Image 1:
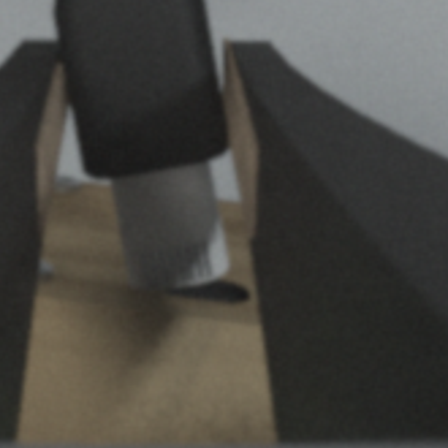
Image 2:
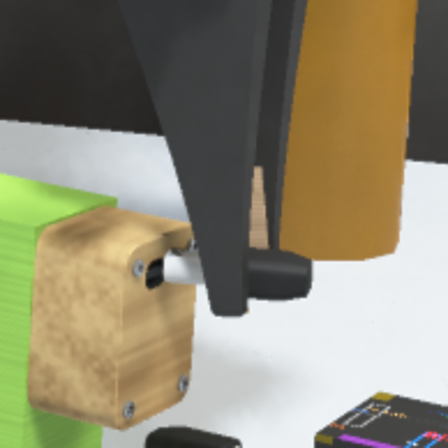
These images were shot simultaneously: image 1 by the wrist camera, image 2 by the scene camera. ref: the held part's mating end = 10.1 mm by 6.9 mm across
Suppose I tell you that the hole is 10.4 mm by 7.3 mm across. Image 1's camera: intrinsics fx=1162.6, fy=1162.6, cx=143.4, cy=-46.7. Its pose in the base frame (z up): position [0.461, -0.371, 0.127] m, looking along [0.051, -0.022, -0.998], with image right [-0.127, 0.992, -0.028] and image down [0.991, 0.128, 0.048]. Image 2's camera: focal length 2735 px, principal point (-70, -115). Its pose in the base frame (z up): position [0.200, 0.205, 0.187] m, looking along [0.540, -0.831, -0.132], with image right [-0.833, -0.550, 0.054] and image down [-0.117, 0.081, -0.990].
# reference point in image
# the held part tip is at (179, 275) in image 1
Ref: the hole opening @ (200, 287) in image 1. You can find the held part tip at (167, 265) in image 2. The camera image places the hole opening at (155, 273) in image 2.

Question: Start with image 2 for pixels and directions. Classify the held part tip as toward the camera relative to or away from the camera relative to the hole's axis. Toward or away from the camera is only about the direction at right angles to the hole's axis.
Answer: Away
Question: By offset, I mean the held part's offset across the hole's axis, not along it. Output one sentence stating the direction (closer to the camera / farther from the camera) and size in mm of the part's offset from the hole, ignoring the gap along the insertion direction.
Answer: The part is 1.7 mm farther from the camera.
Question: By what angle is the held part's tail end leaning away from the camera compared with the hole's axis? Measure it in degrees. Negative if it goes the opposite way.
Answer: 16
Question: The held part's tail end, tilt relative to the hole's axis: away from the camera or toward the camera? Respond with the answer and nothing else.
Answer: Away
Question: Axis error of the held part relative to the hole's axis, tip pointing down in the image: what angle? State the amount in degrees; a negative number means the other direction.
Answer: 7
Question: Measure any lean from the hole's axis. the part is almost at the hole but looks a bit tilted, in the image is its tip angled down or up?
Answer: its tip is angled down.
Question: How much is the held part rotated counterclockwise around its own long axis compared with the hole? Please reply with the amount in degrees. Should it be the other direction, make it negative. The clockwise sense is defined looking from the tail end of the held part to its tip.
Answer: 2
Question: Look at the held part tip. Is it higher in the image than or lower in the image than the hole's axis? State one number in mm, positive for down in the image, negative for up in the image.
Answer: -2.5
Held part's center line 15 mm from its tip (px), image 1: (152, 129)
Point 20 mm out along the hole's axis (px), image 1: (226, 93)
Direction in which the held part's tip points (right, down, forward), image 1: [0.18, 0.98, 0.07]
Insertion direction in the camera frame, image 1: [-0.13, 0.99, 0.05]
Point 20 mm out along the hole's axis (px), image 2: (230, 289)
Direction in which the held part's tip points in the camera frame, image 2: [-0.96, -0.06, 0.27]
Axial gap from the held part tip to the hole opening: 1.6 mm
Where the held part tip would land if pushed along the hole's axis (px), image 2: (161, 263)
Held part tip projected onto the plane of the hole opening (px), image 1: (177, 291)
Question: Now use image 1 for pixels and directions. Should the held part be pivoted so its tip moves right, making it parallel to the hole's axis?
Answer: No
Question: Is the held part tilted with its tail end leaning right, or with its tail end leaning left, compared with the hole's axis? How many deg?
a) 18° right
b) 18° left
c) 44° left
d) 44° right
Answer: b
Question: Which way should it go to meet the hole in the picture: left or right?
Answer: Right
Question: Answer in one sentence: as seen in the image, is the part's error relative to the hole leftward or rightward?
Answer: Its error is leftward.
